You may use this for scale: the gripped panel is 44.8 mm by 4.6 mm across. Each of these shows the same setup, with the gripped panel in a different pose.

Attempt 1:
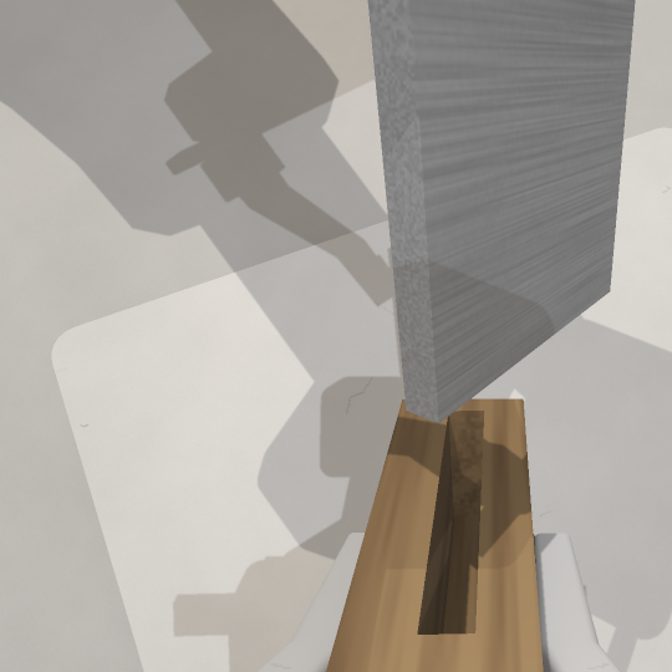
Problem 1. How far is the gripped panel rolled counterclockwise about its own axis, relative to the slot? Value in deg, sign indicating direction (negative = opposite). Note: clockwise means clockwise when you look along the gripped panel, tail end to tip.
-34

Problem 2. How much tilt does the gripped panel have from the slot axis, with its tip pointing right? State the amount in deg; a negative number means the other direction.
0

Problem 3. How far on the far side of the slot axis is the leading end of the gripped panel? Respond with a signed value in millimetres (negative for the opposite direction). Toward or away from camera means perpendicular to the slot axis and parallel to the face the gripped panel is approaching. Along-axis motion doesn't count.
0.9

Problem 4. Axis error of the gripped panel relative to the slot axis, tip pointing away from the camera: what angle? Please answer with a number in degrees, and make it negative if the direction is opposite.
0

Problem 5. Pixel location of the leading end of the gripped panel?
[529, 340]

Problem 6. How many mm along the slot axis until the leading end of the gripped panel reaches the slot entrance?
26.9 mm

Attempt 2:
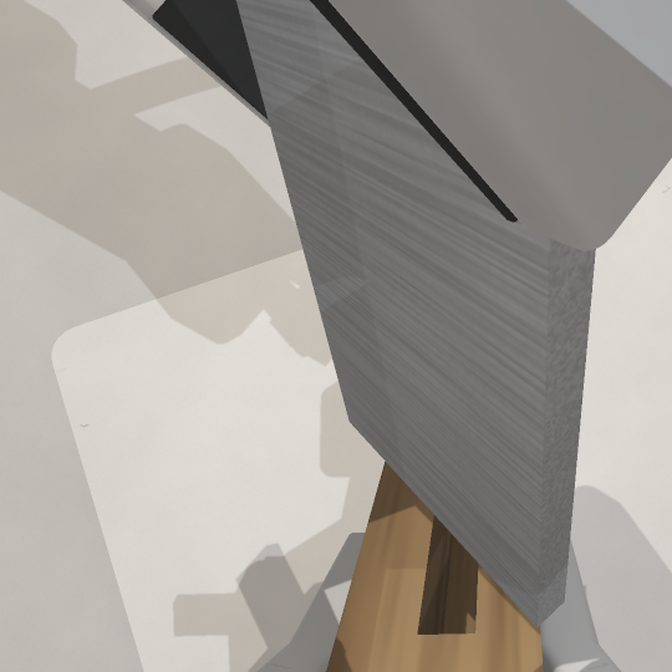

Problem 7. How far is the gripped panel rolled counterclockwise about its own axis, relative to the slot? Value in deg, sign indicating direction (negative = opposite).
40

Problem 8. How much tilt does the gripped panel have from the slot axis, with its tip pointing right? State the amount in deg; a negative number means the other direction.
3

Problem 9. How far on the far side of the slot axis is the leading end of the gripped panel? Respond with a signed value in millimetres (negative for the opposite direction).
-5.8

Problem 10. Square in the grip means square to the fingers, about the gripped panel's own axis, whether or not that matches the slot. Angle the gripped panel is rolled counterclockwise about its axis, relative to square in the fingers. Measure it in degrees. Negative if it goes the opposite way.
7

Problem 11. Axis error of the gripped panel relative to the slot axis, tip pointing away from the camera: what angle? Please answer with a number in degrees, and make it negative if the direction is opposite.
11

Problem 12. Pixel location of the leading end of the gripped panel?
[441, 499]

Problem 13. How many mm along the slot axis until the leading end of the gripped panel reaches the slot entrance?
4.9 mm

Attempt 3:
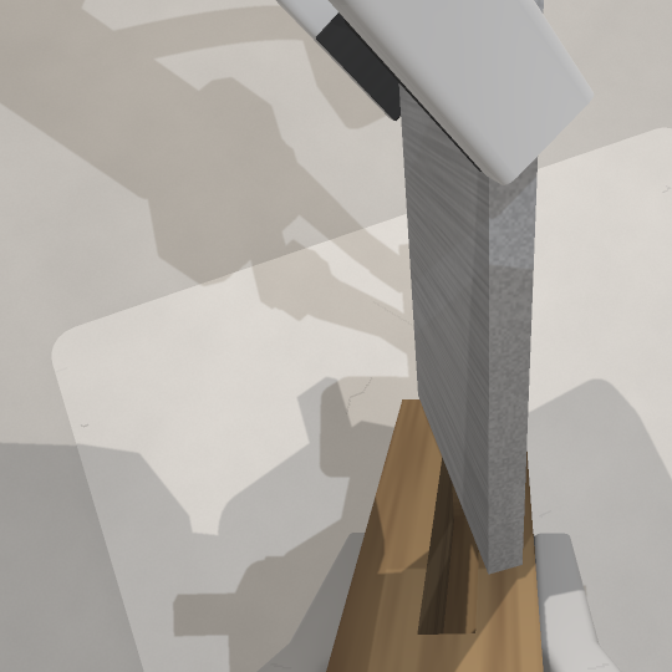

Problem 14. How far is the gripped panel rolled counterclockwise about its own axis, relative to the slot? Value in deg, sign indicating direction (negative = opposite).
19

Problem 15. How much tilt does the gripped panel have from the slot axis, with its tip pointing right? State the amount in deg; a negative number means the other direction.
-1

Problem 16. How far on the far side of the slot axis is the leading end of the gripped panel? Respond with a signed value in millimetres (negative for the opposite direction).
4.2

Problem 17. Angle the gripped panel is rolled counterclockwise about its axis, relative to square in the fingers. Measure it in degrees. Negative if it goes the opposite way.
0

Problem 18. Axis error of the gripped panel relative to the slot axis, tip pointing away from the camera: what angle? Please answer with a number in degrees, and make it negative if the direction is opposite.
0

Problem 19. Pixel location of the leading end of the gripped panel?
[459, 464]

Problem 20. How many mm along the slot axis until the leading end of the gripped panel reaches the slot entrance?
2.9 mm

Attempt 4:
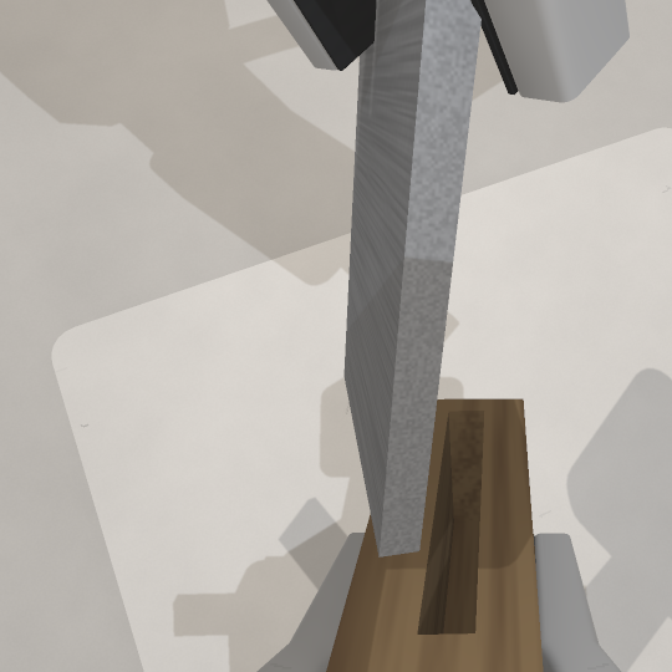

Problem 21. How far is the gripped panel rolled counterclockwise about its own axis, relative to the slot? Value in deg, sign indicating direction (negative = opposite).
19

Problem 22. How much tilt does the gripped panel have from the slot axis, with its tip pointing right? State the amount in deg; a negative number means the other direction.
-9

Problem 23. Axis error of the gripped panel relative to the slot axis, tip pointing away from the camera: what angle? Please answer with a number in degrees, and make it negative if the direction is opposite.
-3

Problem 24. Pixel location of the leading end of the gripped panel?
[373, 445]

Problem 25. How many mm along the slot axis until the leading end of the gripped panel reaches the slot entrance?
10.1 mm

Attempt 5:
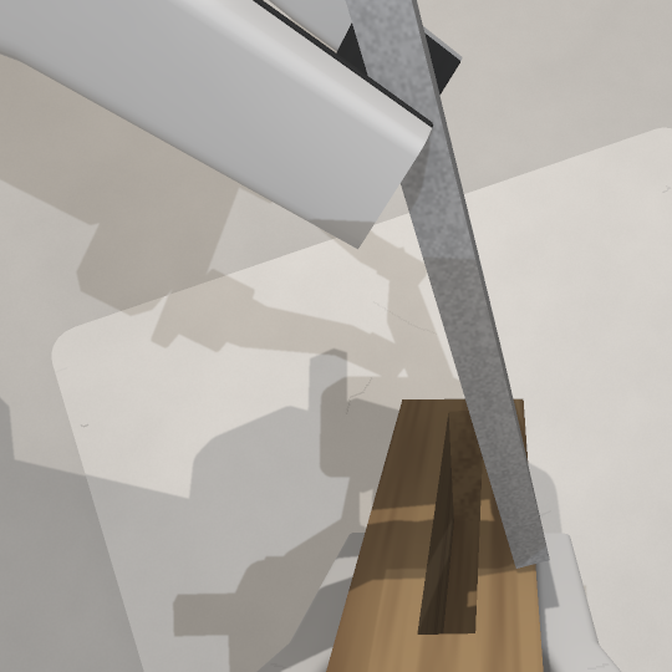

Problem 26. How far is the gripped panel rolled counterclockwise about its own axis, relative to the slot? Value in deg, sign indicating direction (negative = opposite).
6

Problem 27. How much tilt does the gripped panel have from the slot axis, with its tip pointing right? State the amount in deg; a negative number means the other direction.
12

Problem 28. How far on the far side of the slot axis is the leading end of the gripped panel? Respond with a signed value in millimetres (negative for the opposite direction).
6.9

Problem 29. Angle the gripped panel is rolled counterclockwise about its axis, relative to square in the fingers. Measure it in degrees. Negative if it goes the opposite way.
6

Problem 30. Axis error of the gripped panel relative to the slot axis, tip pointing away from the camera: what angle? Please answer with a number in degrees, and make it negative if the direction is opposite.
5

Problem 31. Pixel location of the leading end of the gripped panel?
[510, 450]

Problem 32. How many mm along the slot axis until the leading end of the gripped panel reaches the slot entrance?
3.1 mm

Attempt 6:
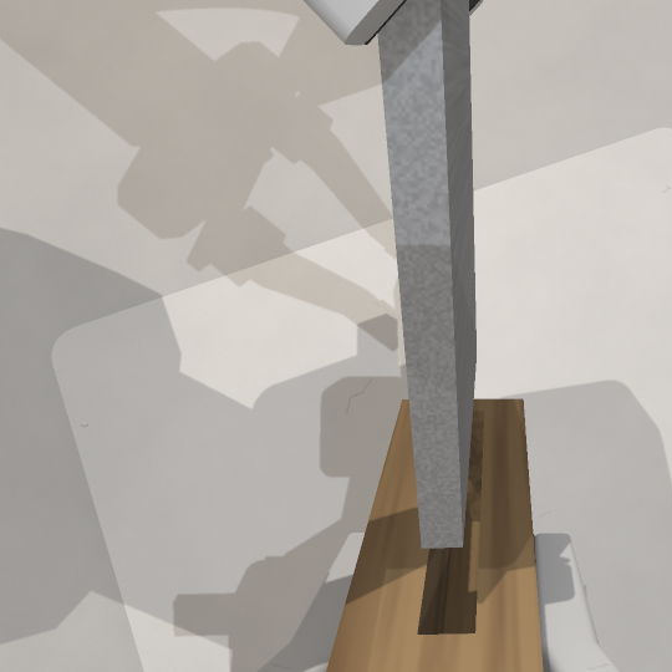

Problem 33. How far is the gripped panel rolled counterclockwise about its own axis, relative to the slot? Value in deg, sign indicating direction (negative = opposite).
0

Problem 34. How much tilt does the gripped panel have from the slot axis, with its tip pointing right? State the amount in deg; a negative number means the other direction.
0

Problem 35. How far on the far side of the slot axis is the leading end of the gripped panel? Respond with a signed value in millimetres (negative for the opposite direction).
0.0

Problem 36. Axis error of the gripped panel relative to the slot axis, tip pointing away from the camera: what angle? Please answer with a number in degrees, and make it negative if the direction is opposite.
0

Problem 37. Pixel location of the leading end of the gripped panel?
[456, 429]

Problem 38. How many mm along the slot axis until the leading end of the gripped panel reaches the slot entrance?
12.7 mm

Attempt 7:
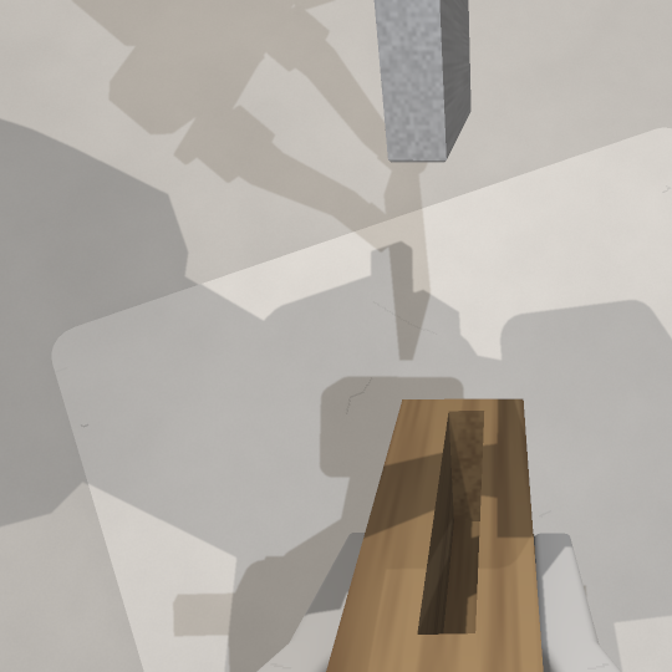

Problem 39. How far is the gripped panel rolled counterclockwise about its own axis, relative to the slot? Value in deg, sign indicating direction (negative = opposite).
0

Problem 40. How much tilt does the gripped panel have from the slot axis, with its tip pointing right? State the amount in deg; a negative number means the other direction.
0

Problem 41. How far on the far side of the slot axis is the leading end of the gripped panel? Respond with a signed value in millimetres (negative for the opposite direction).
0.2

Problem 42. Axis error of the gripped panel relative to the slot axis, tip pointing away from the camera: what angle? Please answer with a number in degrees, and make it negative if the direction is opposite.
0

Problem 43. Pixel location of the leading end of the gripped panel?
[442, 129]

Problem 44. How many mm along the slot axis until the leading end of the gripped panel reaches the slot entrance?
54.6 mm

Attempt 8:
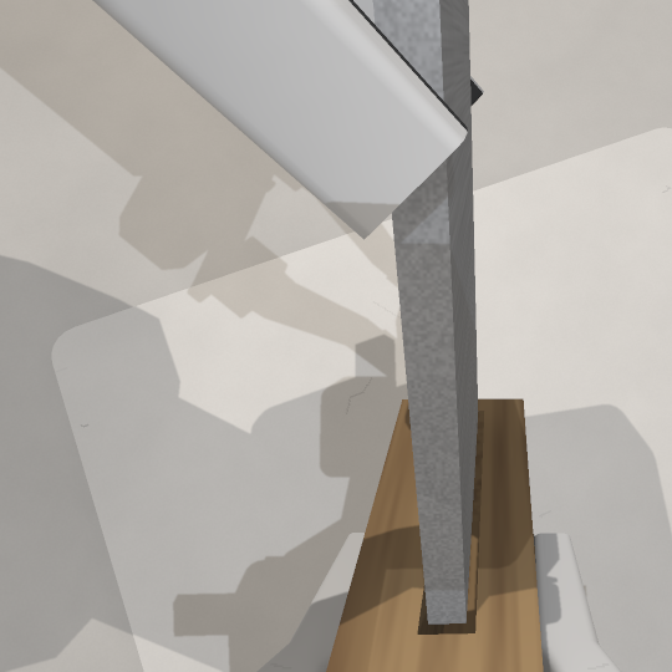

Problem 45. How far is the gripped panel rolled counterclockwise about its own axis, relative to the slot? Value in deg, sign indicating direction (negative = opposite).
0

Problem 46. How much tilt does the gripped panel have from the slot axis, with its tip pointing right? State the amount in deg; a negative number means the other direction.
0

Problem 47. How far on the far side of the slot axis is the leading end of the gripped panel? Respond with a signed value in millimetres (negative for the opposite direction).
-0.1

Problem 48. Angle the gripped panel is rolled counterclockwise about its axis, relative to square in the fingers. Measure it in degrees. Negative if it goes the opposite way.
0

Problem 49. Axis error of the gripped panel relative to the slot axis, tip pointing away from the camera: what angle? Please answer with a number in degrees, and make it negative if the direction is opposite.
0

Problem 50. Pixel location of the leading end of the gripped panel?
[458, 494]

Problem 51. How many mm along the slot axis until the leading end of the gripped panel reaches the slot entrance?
0.3 mm
